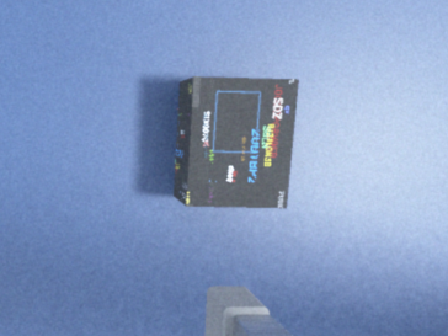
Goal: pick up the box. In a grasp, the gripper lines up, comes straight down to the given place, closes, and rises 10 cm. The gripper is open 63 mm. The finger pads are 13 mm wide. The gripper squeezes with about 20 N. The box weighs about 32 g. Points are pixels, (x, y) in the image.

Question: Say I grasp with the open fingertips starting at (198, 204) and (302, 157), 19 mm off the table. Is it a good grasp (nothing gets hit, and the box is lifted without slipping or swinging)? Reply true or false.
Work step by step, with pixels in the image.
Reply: Way in: a finger hits the box at (199, 198).
Answer: false
